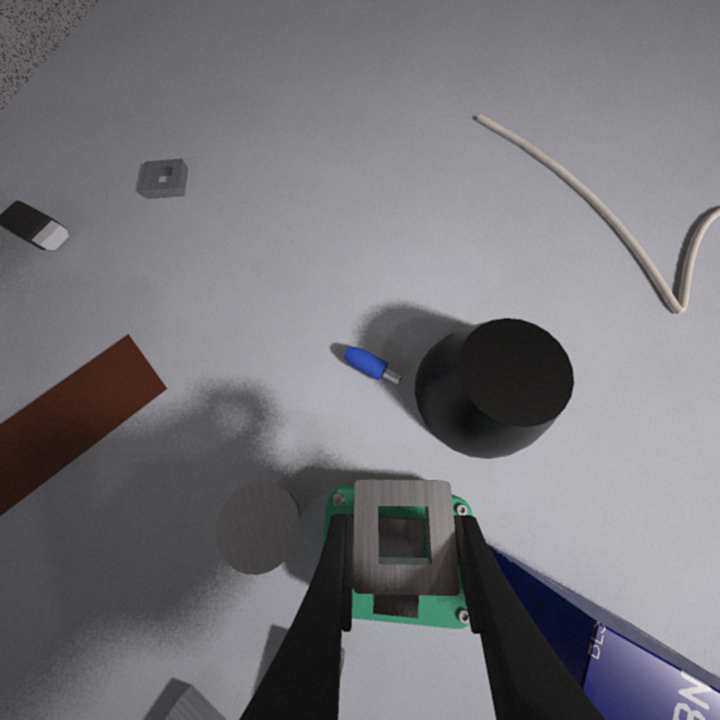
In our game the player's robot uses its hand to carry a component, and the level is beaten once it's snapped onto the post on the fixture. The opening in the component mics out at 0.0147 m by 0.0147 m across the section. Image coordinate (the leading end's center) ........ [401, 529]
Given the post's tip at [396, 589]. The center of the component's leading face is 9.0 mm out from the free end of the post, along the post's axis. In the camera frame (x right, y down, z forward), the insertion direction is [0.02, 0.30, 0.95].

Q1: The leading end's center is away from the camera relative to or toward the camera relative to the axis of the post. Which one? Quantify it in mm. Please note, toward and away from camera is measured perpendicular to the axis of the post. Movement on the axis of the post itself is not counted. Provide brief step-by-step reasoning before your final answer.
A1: Leading end at [401, 529], post at [396, 589]
Gap along the axis ≈ 9.0 mm
Pushed straight on, it lands at [399, 523]
Its miss has a component of 60.6 px toward the camera
Scale that way ≈ 3.5 px/mm
Offset = 60.6 / 3.5 = 17.3 mm
Answer: Toward, 17.3 mm
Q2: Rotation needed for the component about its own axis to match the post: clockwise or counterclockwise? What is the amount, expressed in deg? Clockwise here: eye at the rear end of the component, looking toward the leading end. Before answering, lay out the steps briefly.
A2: Across its leading end, its midline runs from [355, 529] to [449, 530]
Matched to the post, that would run from [355, 525] to [449, 534]
So it's rolled about 4° counterclockwise
Answer: Clockwise, 4 deg
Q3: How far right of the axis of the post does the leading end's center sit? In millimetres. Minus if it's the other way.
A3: 7.2
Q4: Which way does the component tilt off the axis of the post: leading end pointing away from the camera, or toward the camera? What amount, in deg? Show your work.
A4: If it were straight, the component would be seen about 13° from end-on
It's seen about 10° from end-on
Its rear end leans 13 - 10 = 3° toward the camera, so its leading end points away from the camera
Answer: Away, 3 deg
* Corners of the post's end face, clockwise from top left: [375, 561], [419, 565], [418, 618], [372, 613]
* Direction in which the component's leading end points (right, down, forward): [0.04, 0.34, 0.94]
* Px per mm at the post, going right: 3.2
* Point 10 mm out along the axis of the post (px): [399, 603]
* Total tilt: 3 deg
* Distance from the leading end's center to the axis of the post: 18.7 mm
